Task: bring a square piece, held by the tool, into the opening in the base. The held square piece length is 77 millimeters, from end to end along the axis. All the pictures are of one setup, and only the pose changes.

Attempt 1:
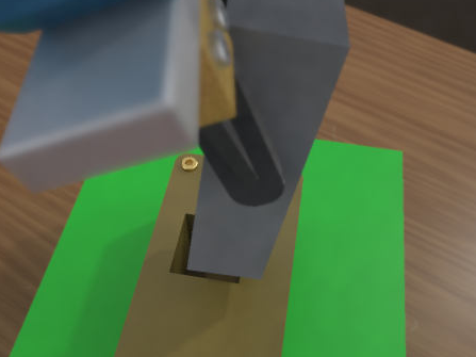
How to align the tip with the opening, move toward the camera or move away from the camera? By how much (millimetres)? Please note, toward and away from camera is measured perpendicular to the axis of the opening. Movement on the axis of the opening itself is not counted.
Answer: Away, 5 mm
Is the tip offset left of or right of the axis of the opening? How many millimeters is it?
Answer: Right, 5 mm
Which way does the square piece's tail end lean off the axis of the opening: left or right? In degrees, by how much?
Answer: Right, 8 degrees
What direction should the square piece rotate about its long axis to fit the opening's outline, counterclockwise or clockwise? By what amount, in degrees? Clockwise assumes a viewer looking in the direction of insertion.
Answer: Clockwise, 6 degrees
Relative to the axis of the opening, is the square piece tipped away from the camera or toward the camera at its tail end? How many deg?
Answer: Away, 4 degrees
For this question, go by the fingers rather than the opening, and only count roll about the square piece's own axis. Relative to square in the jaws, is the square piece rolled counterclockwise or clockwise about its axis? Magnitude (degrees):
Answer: Clockwise, 6 degrees
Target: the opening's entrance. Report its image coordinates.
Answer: x=210, y=247
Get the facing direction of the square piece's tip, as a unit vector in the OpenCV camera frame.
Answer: [-0.16, 0.62, 0.77]
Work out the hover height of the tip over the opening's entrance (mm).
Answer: 12 mm

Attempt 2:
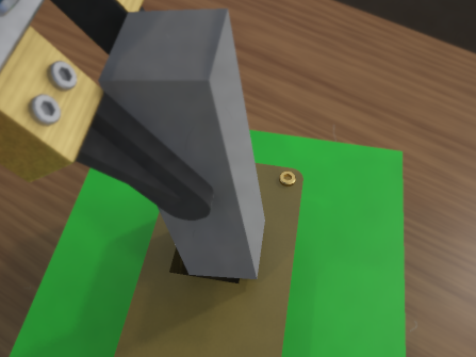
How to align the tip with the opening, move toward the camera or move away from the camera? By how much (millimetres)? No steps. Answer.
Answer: Away, 1 mm
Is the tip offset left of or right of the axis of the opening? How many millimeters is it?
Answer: Right, 5 mm
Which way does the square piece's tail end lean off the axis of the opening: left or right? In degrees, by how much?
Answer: Left, 9 degrees
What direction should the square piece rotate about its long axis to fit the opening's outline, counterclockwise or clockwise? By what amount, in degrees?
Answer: Clockwise, 2 degrees
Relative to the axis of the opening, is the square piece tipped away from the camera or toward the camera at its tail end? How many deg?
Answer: Away, 2 degrees
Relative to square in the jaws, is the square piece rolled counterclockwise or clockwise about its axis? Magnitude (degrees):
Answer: 0 degrees
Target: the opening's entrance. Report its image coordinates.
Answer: x=210, y=247
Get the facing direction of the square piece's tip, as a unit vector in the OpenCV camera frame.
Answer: [0.13, 0.59, 0.80]
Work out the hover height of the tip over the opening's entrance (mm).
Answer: 2 mm

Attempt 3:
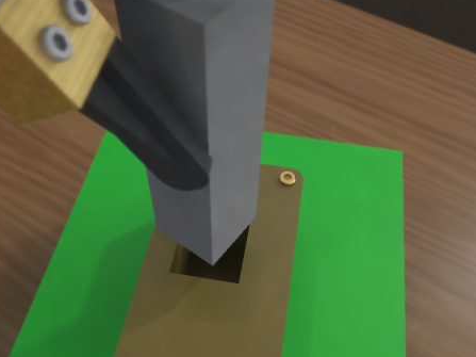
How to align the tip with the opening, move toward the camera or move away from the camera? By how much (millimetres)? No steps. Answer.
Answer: Toward, 2 mm
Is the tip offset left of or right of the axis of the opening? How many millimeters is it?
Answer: Left, 1 mm
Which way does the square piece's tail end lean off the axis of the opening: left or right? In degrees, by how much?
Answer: Right, 1 degree
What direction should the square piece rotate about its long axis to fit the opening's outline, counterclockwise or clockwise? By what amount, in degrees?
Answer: Counterclockwise, 27 degrees
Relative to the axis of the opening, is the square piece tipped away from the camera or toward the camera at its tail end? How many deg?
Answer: Away, 3 degrees
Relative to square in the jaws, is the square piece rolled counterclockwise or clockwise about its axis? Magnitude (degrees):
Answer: Clockwise, 27 degrees
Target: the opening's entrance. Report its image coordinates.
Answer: x=210, y=247
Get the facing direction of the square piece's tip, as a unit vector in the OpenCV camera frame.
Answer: [-0.03, 0.61, 0.79]
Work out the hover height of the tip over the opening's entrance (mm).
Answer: 12 mm

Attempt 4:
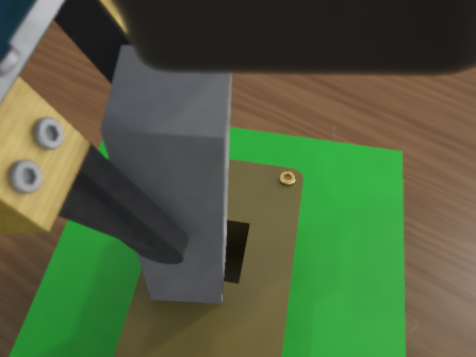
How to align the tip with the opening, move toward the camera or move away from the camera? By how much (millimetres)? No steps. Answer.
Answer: Away, 7 mm
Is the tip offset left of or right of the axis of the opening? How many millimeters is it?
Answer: Left, 7 mm
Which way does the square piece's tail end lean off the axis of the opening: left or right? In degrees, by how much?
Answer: Right, 1 degree
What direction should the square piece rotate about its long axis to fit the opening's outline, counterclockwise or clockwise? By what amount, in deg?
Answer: Clockwise, 7 degrees
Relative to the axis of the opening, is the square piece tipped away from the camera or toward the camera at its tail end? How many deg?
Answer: Toward, 2 degrees
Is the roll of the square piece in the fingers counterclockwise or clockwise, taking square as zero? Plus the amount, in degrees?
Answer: Counterclockwise, 10 degrees
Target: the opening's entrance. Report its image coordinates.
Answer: x=210, y=247
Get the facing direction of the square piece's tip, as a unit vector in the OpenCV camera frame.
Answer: [-0.04, 0.54, 0.84]
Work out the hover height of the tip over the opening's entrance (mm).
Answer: 1 mm

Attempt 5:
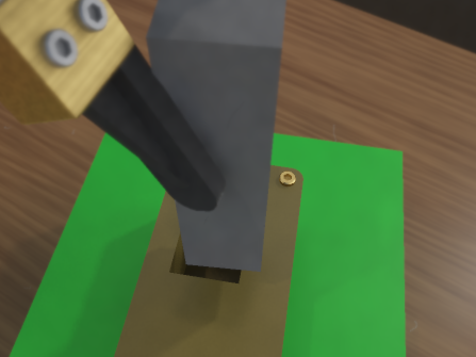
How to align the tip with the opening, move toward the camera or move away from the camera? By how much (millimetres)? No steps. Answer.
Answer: Away, 4 mm
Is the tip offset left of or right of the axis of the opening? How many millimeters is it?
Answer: Right, 5 mm
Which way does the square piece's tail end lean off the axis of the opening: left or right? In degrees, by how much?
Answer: 0 degrees
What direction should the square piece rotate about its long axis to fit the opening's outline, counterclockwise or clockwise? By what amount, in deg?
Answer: Clockwise, 4 degrees
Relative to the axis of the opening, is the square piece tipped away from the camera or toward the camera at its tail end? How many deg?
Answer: 0 degrees
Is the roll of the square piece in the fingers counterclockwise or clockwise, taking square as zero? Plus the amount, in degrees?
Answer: Counterclockwise, 15 degrees
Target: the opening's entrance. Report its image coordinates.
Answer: x=210, y=247
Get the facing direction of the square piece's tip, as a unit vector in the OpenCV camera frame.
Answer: [-0.01, 0.57, 0.82]
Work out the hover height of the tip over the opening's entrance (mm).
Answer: 14 mm
